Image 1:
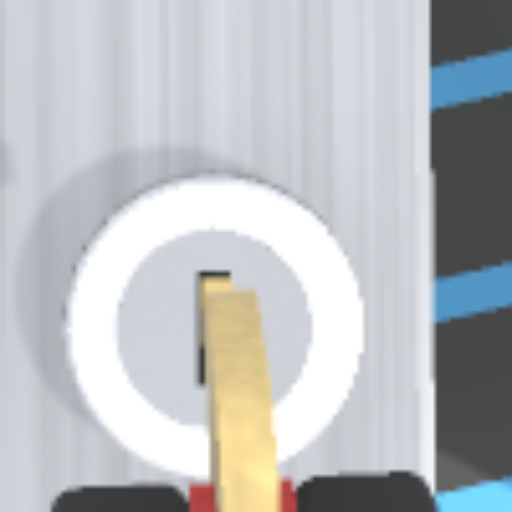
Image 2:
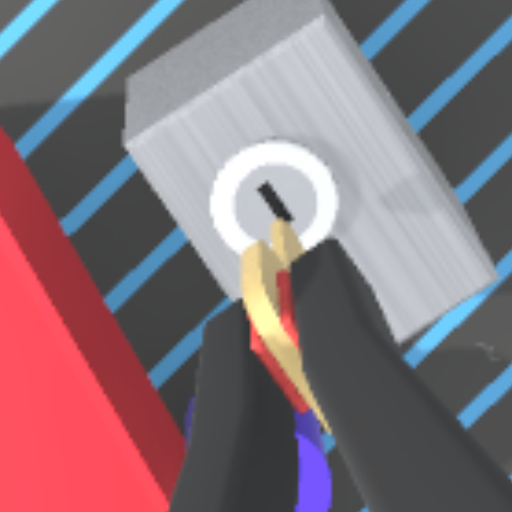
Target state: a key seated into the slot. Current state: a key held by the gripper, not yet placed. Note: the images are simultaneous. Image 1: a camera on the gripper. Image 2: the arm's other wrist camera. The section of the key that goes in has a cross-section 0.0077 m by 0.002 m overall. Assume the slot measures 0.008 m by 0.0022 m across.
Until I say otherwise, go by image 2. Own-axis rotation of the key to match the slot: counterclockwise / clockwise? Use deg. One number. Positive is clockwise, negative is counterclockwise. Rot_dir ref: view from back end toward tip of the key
2
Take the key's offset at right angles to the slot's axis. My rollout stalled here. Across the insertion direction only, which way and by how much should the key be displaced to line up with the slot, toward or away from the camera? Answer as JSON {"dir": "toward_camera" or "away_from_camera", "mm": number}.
{"dir": "toward_camera", "mm": 2.5}
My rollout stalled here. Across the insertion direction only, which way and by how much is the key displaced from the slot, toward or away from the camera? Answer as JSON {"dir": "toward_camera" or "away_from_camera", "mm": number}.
{"dir": "away_from_camera", "mm": 2.5}
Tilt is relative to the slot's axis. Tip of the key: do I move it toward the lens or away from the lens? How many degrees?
Toward the lens, 4°
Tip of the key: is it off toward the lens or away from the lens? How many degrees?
Away from the lens, 4°
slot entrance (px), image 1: (213, 328)
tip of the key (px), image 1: (216, 312)
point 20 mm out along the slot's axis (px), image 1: (227, 414)
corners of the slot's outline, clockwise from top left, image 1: (197, 271), (229, 270), (230, 386), (198, 387)
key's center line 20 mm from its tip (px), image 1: (230, 425)
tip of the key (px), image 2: (288, 233)
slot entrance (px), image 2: (275, 204)
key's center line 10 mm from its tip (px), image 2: (291, 258)
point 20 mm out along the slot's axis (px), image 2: (286, 260)
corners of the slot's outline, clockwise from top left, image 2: (256, 188), (268, 180), (294, 219), (283, 227)
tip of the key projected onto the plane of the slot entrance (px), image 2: (285, 217)
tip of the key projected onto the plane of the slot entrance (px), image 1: (212, 288)
